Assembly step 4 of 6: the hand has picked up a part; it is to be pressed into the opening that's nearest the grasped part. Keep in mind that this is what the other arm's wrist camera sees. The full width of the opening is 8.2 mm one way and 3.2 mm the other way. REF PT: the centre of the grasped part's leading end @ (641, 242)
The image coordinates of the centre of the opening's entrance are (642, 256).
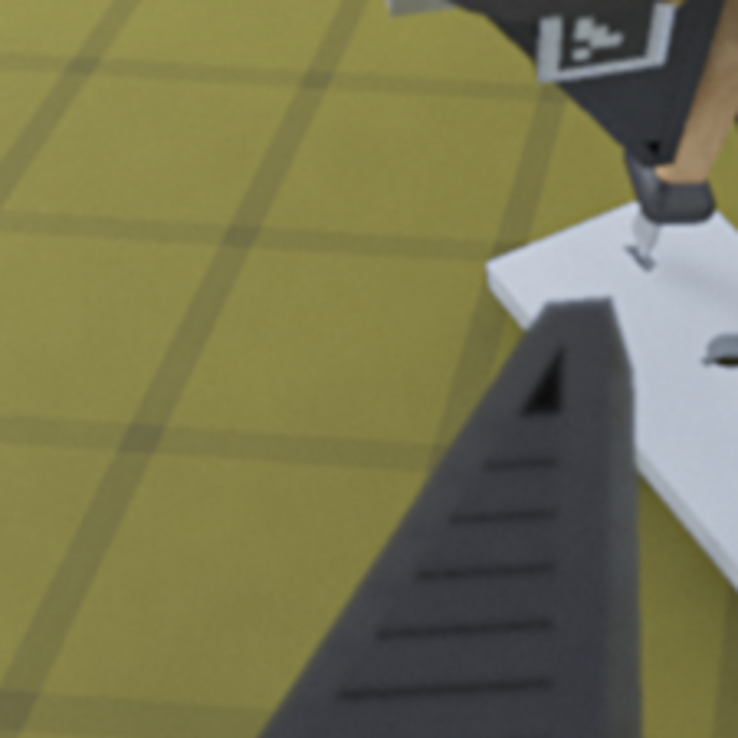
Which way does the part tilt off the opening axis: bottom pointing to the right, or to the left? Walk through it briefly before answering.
Bottom at (641, 242)
30 mm back along its center line: (694, 124)
If it were straight, that would be at (633, 99)
The difference has a component of 58.7 px to the right
At about 6.27 px/mm, that's 58.7 / 6.27 = 9.4 mm
Its rear end leans asin(9.4 / 30) = 18° that way, so its bottom points to the left
Answer: left
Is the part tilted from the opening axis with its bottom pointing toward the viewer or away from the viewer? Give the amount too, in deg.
9 degrees away
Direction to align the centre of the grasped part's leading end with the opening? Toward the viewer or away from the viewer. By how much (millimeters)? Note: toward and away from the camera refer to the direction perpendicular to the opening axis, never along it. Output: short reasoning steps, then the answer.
Bottom at (641, 242), opening at (642, 256)
Gap along the axis ≈ 3.1 mm
Pushed straight in, it lands at (642, 255)
Its miss has a component of 0.4 px away from the viewer
Scale that way ≈ 3.74 px/mm
Offset = 0.4 / 3.74 = 0.1 mm
Answer: 0.1 mm toward
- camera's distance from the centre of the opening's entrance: 25.1 cm
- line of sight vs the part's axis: 43 degrees
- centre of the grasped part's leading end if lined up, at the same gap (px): (641, 242)
